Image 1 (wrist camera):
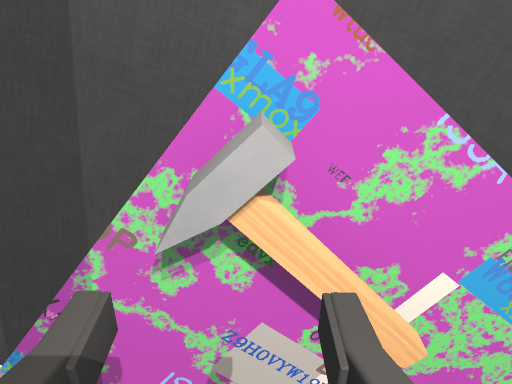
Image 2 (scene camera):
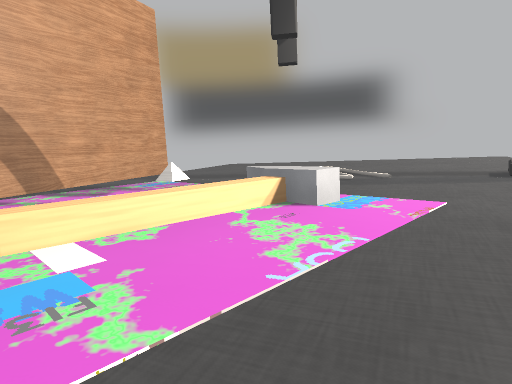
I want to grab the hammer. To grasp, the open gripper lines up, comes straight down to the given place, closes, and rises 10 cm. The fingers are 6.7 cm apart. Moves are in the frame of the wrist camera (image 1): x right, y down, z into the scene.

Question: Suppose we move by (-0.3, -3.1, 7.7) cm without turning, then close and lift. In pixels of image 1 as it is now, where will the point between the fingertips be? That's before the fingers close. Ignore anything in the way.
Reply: (226, 207)

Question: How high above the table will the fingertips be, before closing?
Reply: 3.0 cm

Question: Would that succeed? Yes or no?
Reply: No

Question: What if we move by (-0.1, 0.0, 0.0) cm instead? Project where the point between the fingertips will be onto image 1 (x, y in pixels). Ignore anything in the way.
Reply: (216, 311)

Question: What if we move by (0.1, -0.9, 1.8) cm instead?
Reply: (225, 271)

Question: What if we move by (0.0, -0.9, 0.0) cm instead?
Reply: (217, 284)

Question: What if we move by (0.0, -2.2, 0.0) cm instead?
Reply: (217, 245)
